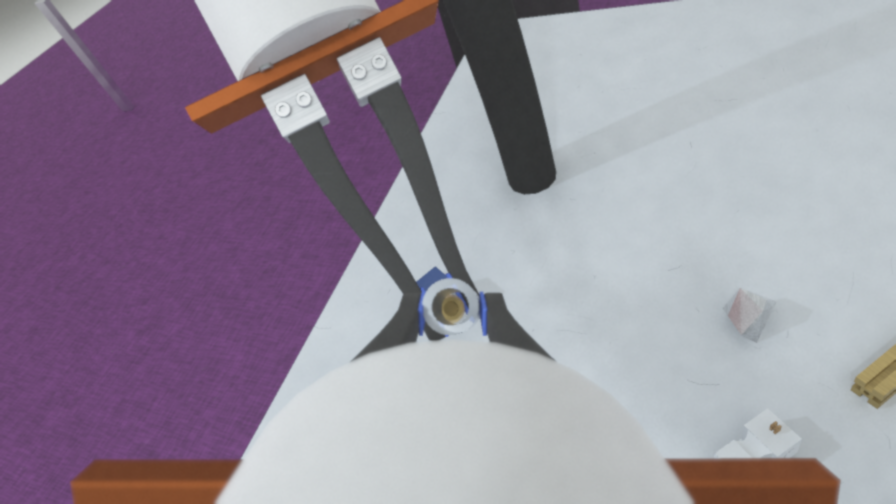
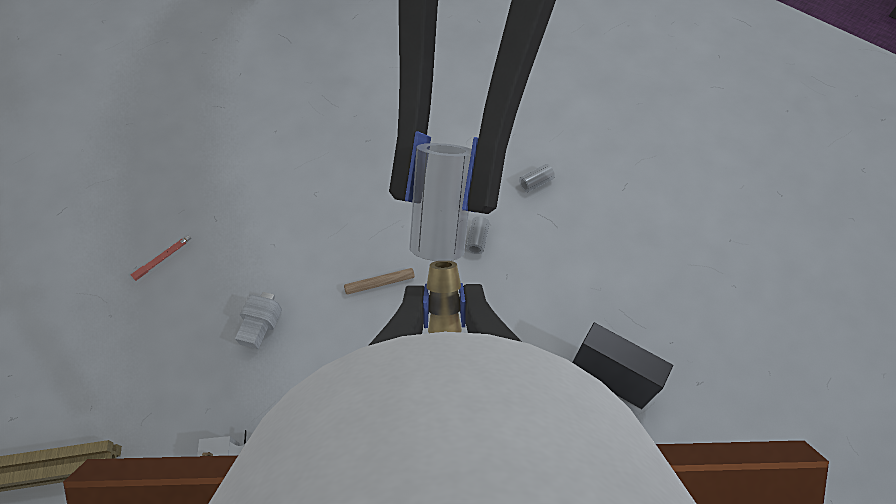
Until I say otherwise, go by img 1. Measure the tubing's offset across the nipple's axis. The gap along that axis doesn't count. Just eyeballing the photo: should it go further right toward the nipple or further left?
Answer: It should go further left.
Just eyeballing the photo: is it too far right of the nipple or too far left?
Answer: It's too far right.
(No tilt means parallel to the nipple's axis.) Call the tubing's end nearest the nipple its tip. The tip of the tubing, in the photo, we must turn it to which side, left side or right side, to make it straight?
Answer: left
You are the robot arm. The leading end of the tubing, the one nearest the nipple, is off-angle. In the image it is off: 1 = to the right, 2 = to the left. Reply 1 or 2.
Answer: 1
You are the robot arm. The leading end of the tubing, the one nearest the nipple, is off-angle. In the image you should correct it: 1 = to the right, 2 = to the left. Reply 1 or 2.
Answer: 2
